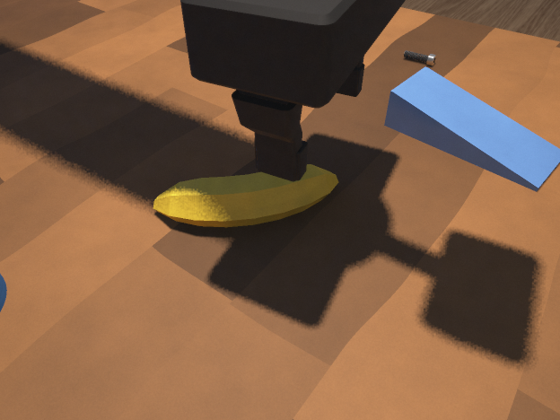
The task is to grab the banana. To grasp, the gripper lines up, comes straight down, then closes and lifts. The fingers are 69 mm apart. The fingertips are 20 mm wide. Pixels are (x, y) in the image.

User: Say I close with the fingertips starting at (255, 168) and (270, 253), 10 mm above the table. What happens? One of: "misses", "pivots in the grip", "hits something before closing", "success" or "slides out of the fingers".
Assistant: success
